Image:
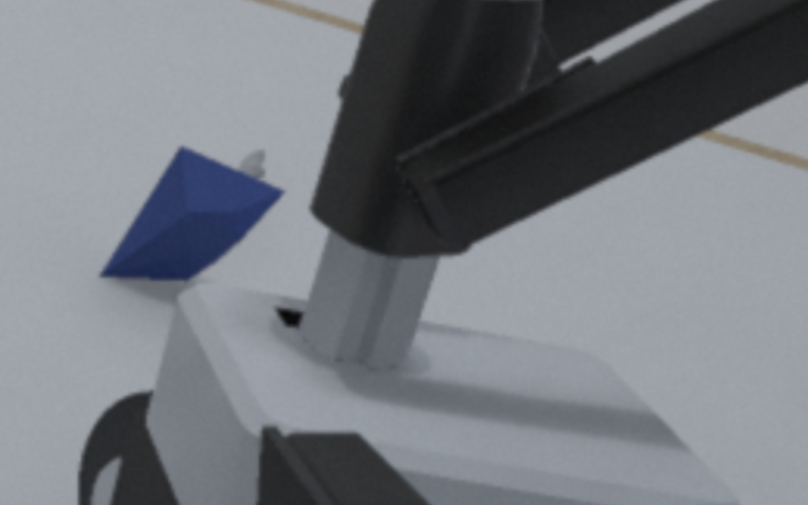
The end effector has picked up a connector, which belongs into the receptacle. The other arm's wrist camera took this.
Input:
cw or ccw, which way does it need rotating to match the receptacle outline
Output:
cw

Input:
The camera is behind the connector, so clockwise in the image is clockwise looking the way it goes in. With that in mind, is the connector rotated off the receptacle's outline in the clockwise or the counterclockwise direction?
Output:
It's rotated off in the counterclockwise direction.

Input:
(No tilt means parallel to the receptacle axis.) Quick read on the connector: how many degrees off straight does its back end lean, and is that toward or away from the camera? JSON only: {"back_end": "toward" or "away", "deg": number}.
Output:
{"back_end": "toward", "deg": 4}

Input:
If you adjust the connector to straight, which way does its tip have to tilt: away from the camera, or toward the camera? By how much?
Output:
Toward the camera, 4 degrees

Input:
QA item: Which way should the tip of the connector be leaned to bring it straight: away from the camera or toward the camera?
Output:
The tip should be leaned 4° toward the camera.

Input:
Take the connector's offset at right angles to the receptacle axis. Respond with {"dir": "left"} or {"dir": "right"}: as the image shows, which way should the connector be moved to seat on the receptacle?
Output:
{"dir": "left"}

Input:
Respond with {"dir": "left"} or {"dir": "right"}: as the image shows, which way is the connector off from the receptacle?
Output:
{"dir": "right"}

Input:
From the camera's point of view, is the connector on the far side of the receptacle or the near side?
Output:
The near side

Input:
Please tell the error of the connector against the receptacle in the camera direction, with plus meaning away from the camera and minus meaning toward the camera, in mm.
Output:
-8.6 mm
